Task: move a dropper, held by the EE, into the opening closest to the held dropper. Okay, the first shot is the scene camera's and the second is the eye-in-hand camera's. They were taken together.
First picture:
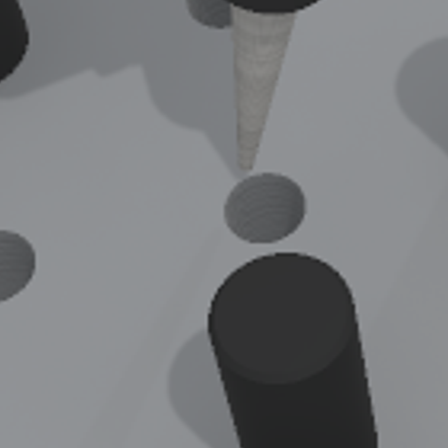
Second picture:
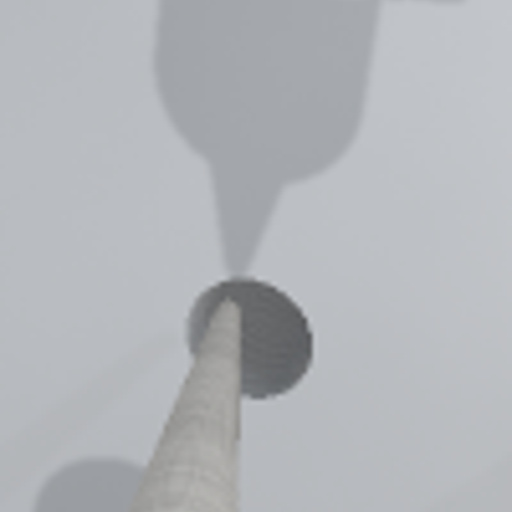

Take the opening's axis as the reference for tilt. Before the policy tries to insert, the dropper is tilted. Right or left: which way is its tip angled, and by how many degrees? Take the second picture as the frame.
Left, 10 degrees
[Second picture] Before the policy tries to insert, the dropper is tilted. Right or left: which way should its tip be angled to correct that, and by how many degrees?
Right, 10 degrees
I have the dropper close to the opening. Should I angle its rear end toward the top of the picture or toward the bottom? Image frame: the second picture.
Top
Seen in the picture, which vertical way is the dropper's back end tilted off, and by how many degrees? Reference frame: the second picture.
Down, 3°
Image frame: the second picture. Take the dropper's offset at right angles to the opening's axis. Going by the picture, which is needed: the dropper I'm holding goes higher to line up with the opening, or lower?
lower
